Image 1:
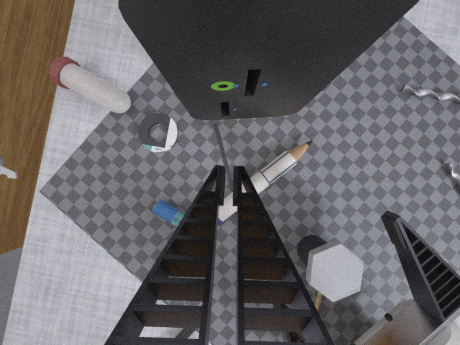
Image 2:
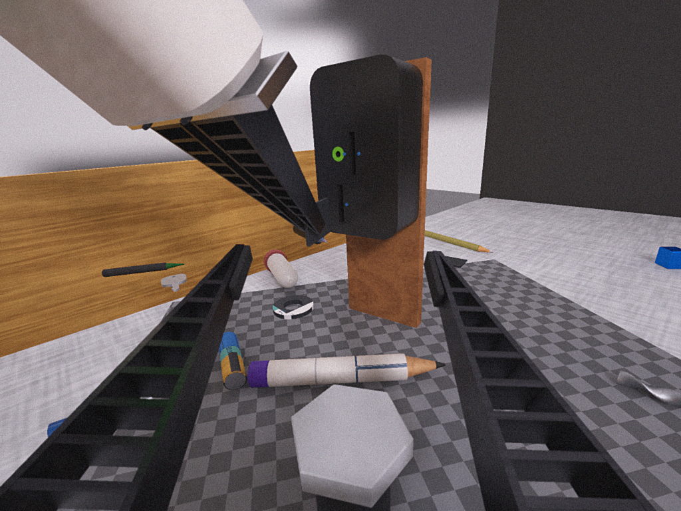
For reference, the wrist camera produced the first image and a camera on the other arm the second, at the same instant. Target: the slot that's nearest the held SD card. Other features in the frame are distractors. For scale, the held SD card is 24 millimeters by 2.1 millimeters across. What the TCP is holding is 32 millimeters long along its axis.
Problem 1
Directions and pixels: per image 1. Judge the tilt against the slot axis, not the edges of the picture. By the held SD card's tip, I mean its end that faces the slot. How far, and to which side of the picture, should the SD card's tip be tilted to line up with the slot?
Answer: 12° to the right
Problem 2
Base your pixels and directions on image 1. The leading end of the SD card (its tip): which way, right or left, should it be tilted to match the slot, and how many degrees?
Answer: Right, 12°
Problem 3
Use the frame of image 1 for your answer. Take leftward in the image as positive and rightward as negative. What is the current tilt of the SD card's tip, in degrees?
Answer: 12°
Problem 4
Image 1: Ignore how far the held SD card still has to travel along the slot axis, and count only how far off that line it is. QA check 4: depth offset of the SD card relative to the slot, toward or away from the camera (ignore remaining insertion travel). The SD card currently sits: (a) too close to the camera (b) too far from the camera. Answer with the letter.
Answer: b
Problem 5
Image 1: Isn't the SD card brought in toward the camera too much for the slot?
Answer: No
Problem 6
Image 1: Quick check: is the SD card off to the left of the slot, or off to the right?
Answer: It's off to the left.
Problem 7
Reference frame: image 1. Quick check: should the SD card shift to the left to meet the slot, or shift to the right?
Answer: It should shift to the right.
